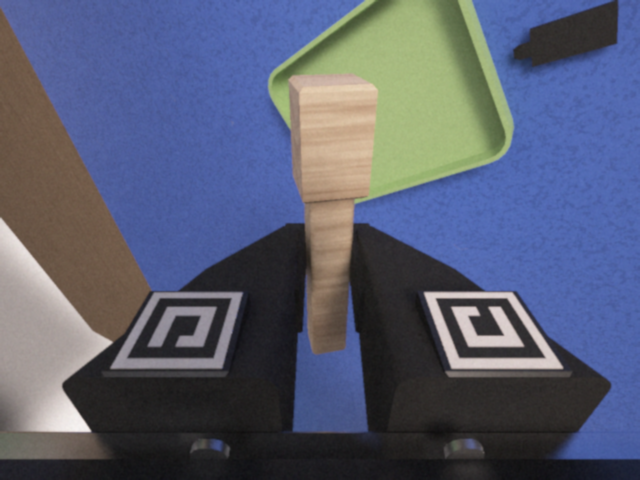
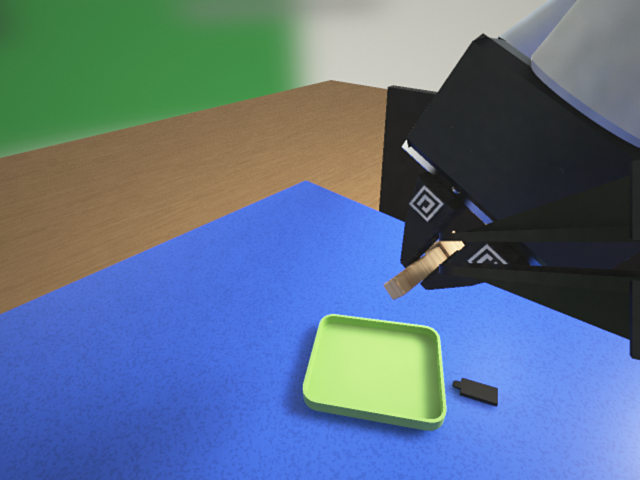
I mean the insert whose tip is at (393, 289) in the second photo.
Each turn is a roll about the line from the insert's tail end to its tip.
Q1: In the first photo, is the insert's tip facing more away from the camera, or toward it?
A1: away
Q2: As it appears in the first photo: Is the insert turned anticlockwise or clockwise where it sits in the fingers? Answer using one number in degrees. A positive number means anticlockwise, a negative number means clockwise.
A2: +11.9
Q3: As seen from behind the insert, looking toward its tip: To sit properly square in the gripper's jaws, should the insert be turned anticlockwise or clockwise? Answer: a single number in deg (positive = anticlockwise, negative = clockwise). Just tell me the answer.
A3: -11.9
